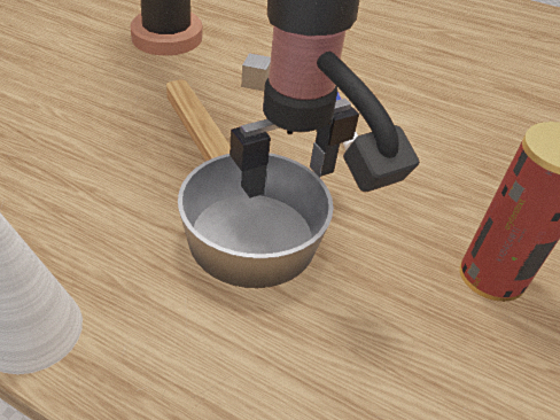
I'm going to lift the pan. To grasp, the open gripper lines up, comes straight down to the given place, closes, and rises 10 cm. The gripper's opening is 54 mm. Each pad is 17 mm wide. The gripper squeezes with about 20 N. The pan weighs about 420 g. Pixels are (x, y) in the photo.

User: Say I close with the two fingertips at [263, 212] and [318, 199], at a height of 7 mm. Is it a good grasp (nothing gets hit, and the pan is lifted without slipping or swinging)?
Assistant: No
